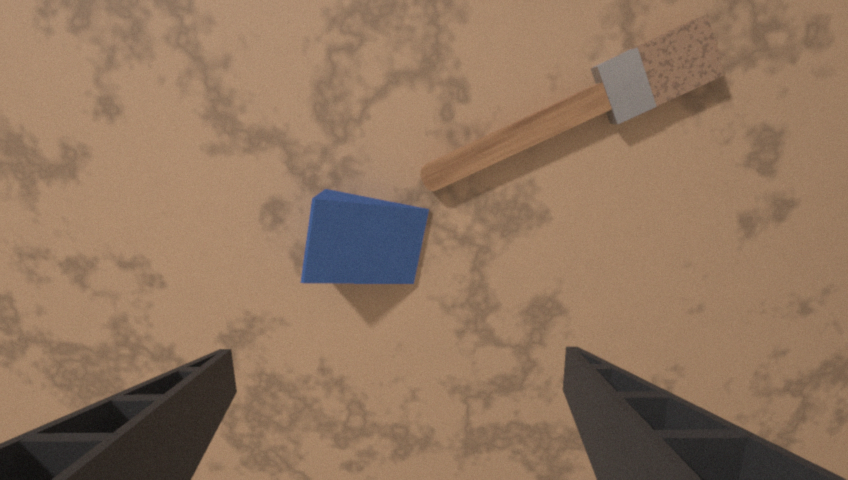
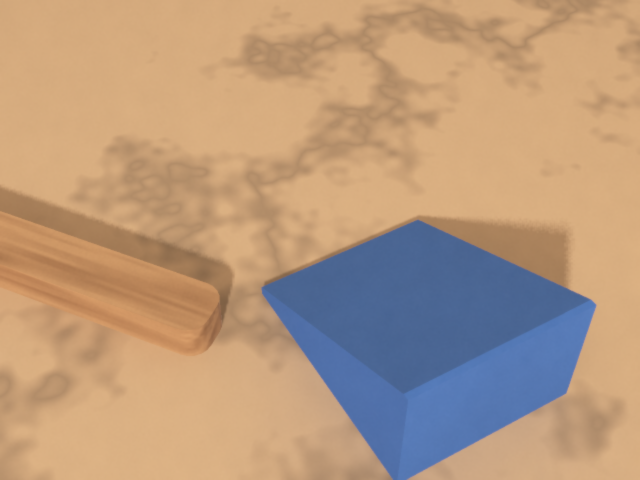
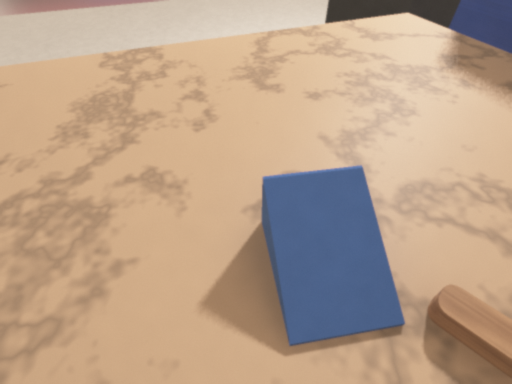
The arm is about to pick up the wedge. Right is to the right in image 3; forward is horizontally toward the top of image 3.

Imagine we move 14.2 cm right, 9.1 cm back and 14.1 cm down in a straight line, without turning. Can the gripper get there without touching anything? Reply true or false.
true
